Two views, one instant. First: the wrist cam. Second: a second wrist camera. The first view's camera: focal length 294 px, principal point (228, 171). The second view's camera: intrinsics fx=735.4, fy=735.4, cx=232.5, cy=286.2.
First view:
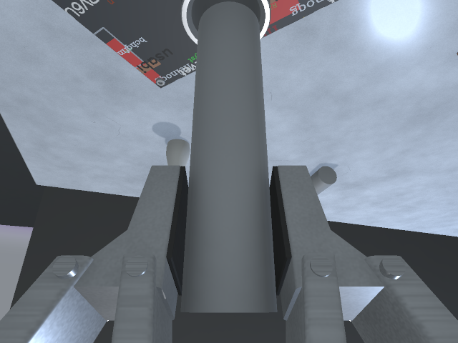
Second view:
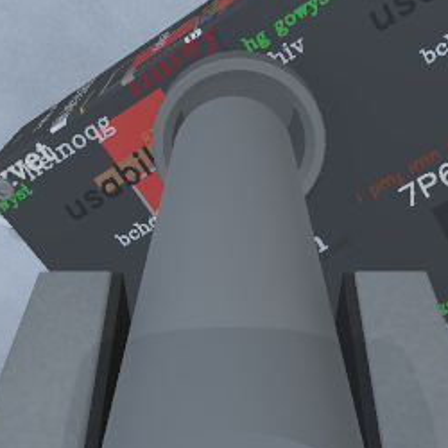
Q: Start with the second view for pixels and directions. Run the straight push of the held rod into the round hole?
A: Yes. It's lined up and straight, so push it straight in.
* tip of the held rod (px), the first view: (229, 30)
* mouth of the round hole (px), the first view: (225, 19)
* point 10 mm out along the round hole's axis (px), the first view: (225, 36)
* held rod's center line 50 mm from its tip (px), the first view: (229, 129)
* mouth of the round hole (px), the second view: (238, 147)
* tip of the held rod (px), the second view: (232, 156)
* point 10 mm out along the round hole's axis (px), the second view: (239, 162)
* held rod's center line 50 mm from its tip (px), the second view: (232, 256)
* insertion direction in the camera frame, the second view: [0.00, -0.47, 0.88]
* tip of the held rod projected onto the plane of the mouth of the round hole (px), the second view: (232, 147)
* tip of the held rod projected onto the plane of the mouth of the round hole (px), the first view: (229, 20)
